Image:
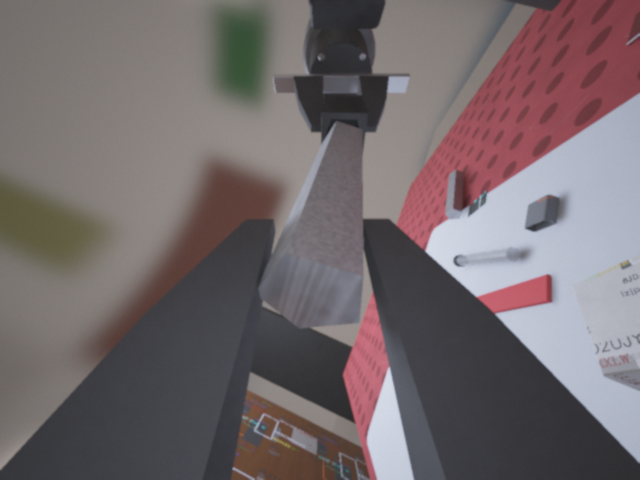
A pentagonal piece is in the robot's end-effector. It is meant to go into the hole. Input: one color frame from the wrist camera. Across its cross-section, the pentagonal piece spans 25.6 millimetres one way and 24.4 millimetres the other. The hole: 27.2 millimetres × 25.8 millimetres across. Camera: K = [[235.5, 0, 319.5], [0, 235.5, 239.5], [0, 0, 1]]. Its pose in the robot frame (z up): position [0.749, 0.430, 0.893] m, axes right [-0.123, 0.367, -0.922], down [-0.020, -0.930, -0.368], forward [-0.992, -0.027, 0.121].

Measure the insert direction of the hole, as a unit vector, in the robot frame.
[-0.74, 0.61, 0.28]
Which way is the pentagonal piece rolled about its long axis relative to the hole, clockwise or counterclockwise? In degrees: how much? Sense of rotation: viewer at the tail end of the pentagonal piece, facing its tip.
14 degrees clockwise
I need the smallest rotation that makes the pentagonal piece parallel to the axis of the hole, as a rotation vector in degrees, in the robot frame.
[3, 4, -2]
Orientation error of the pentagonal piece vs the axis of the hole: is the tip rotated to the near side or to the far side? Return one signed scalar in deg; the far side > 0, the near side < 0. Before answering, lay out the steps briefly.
If it were straight, the pentagonal piece would be seen about 19° from end-on
It's seen about 16° from end-on
Its tail end leans 19 - 16 = 3° to the near side, so its tip points to the far side
Answer: 3
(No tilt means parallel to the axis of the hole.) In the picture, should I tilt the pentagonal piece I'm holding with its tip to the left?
Yes
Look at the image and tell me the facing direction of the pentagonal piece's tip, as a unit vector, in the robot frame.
[-0.78, 0.60, 0.19]
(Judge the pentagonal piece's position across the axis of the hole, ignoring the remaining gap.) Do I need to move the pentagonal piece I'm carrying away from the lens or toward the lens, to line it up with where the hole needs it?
I need to move it away from the lens.
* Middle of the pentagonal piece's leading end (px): (343, 143)
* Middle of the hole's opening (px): (342, 137)
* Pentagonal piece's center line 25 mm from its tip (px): (340, 157)
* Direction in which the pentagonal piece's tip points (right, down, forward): [0.14, -0.61, 0.78]
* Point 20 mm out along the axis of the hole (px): (343, 148)
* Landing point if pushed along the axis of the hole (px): (343, 134)
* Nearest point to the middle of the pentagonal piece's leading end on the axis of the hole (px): (343, 147)
